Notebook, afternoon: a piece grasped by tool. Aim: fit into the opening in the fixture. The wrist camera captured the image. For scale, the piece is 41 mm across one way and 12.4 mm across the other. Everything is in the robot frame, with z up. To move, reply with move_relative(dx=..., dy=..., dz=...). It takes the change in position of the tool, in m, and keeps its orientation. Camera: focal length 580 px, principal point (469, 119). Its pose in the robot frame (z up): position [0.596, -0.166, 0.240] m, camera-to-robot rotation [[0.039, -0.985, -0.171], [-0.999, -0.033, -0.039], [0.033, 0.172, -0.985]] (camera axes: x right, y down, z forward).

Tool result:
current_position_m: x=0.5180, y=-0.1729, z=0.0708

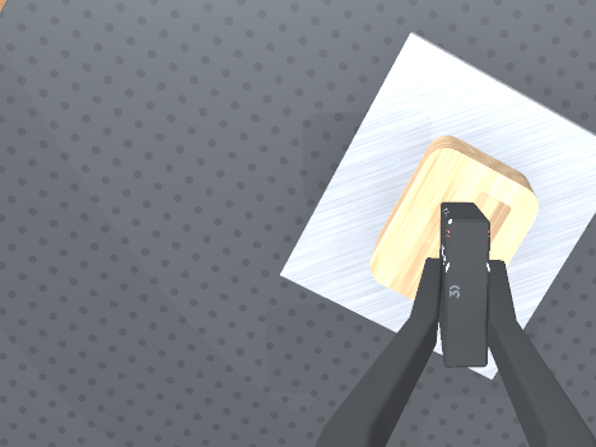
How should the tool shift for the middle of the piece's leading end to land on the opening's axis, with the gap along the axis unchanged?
move_relative(dx=0.0019, dy=-0.0045, dz=0.0000)
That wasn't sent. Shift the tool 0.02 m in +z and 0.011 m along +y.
move_relative(dx=0.0000, dy=0.0110, dz=0.0200)
